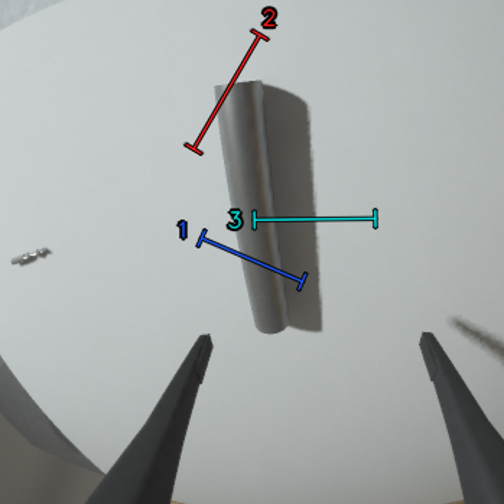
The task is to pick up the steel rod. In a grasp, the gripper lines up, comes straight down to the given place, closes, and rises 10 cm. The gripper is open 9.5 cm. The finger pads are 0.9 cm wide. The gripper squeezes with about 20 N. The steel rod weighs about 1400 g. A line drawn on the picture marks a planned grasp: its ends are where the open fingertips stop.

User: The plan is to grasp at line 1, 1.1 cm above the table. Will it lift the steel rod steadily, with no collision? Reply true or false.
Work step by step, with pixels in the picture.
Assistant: Open fingertips: (201, 238) and (302, 281)
Way in: clear.
The fingers overlap it by 2.2 cm from their tips.
Width at the pads: 4.2 cm
Once gripped, the pads press on it about 30° from head-on.
Weight: about 1400 g
Center of mass: (255, 220), 4.5 cm horizontally from the middle of where it's gripped
That's more twist than the pads can resist.
Answer: false
